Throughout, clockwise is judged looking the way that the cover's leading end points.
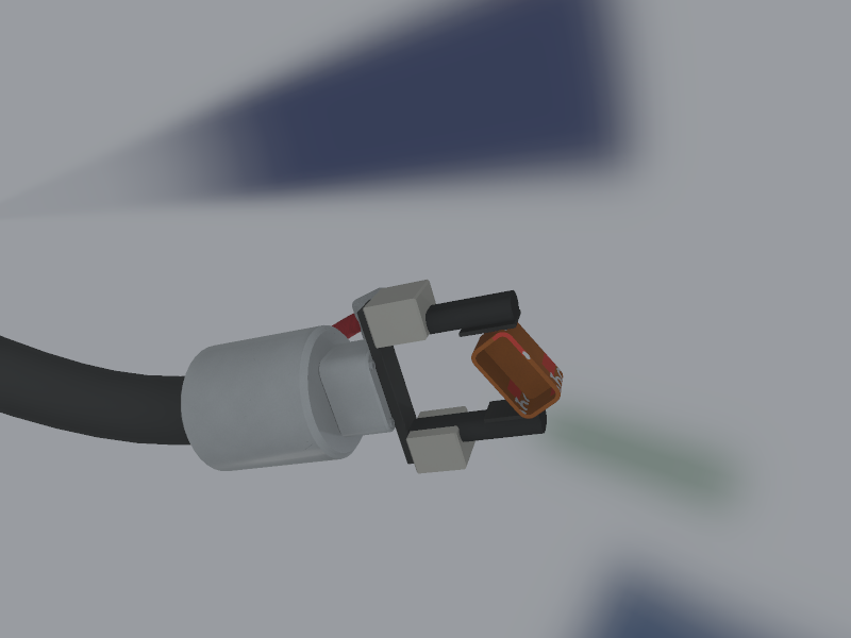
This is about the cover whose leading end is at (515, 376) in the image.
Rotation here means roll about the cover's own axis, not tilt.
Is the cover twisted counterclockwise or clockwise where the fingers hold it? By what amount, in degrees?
Clockwise, 28°
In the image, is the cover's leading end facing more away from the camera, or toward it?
Toward
